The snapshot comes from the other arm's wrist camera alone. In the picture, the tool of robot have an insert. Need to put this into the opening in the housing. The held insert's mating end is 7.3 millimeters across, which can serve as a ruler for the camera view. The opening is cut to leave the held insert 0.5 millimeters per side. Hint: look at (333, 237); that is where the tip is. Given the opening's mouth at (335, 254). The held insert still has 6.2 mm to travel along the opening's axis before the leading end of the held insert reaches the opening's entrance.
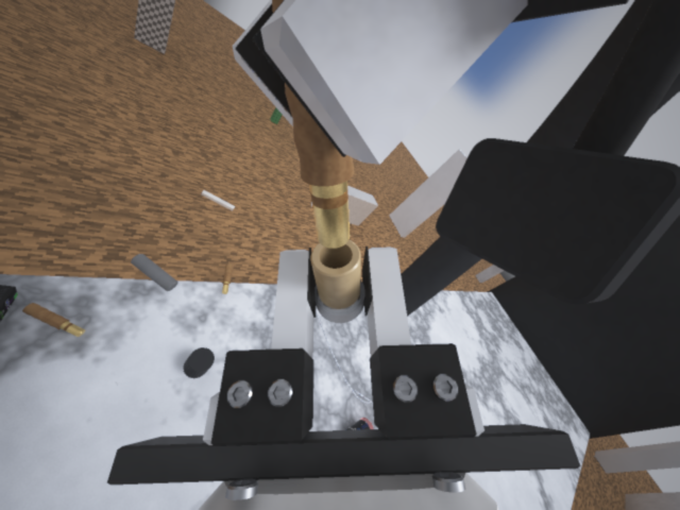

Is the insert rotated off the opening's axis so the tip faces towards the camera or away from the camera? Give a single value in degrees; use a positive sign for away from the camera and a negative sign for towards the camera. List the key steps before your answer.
Tip at (333, 237)
20 mm back along its center line: (324, 148)
If it were straight, that would be at (325, 155)
The difference has a component of 7.5 px away from the camera
At about 3.15 px/mm, that's 7.5 / 3.15 = 2.4 mm
Its rear end leans asin(2.4 / 20) = 7° that way, so its tip points towards the camera
=> -7
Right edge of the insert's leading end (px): (349, 236)
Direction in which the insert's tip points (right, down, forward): [0.06, 0.71, 0.70]
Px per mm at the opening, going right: 4.1
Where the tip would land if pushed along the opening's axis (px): (335, 255)
